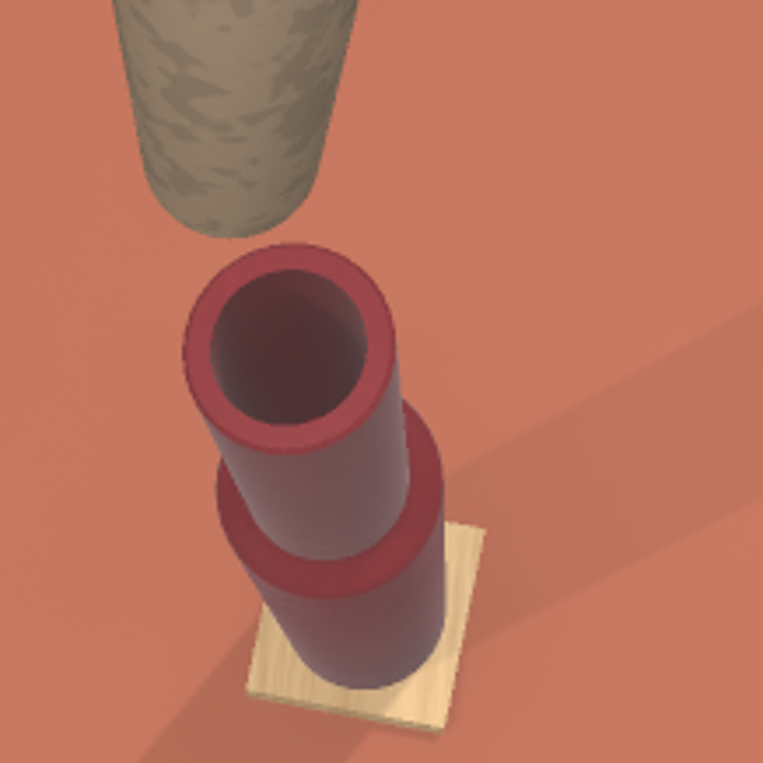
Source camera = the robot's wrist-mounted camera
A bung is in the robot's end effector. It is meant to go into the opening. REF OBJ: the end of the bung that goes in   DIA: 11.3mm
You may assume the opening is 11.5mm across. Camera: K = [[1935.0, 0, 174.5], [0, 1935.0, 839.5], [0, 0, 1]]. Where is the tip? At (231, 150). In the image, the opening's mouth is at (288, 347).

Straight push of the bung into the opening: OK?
No. Tilt the bung's rear end 6.8° to the left, pivoting on its tip. Then push it straight in.
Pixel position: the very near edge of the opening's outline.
(309, 421)
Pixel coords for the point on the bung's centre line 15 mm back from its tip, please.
(234, 22)
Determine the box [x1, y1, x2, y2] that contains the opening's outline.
[210, 269, 366, 425]
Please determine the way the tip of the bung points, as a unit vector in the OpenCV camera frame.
[0.02, 0.04, 1.00]
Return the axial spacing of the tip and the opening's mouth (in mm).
37.1 mm
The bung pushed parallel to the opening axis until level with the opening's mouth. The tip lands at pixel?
(288, 346)
